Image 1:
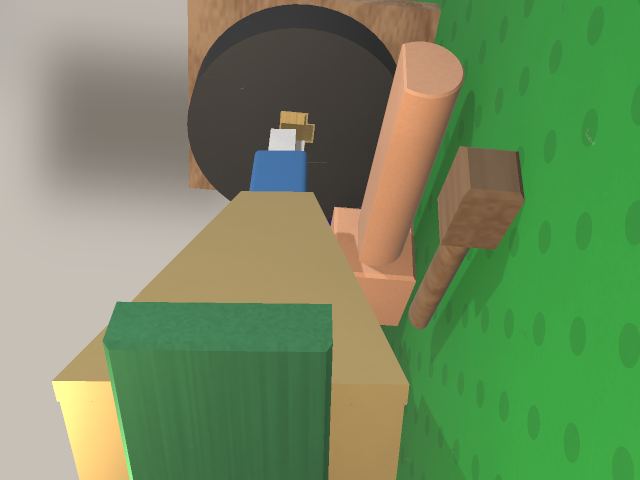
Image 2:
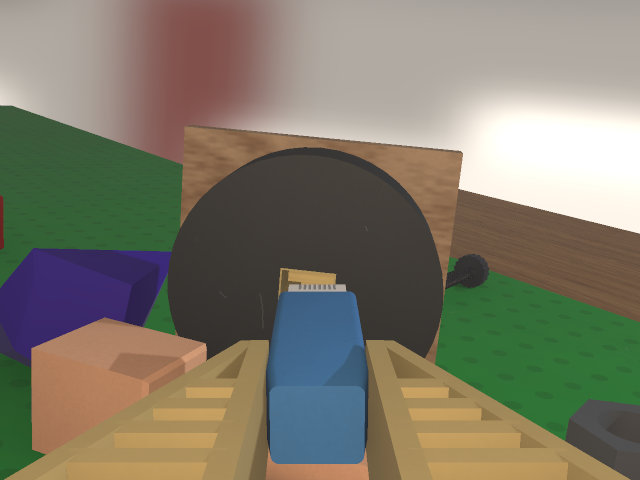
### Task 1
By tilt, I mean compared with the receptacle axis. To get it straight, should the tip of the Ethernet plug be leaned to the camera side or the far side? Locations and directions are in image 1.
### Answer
Lean it 5° to the camera side.
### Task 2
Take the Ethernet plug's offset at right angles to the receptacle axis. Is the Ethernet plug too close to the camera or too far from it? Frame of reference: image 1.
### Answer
Too close
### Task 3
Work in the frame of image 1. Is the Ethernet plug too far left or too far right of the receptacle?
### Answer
left
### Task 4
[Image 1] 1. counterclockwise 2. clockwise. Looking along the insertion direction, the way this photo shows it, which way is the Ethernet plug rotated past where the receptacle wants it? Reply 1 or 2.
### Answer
1
